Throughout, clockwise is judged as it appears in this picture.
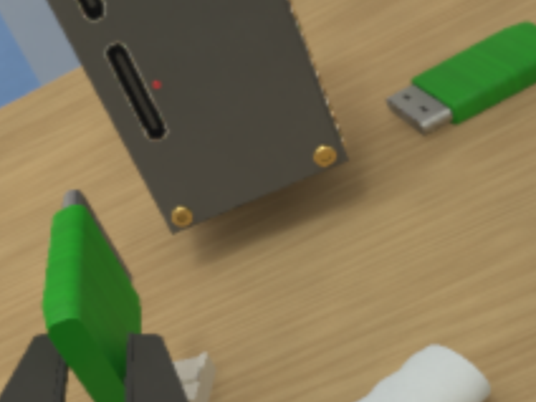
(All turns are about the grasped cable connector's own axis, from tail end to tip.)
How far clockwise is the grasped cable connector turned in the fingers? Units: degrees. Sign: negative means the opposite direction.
-26
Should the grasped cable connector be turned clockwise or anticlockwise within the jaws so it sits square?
Clockwise
